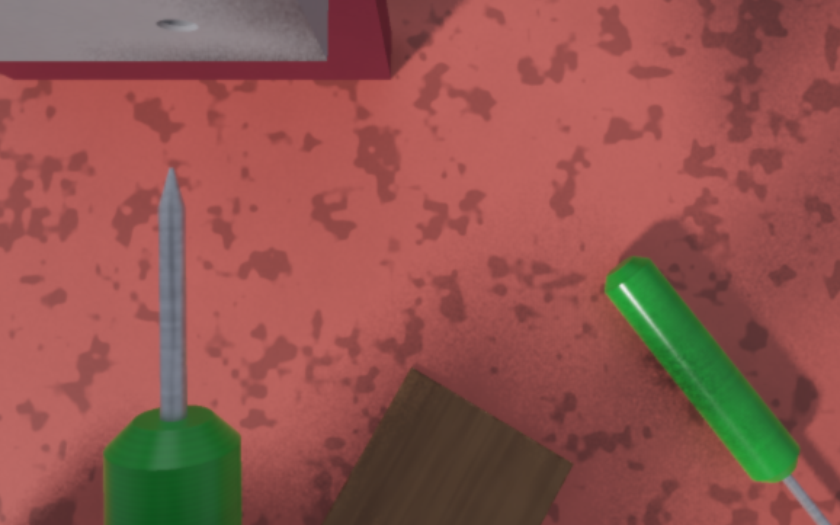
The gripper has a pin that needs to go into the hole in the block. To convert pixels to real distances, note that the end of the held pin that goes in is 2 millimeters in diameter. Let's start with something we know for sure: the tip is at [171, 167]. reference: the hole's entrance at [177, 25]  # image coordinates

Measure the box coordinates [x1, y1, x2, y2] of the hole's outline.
[161, 20, 193, 30]
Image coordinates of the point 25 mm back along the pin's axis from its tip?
[174, 502]
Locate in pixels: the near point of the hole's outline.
[177, 21]
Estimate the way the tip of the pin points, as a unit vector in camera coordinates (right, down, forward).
[0.00, -1.00, -0.03]
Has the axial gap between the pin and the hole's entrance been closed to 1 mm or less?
no
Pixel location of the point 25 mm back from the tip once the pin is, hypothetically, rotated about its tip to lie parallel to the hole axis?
[157, 522]
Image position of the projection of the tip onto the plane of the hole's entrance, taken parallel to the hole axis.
[177, 25]
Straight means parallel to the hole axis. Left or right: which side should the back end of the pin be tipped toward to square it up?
Left
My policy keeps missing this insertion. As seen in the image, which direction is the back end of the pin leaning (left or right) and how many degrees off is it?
Right, 3 degrees
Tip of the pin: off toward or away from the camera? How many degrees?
Toward, 8°
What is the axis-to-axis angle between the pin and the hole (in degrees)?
9 degrees
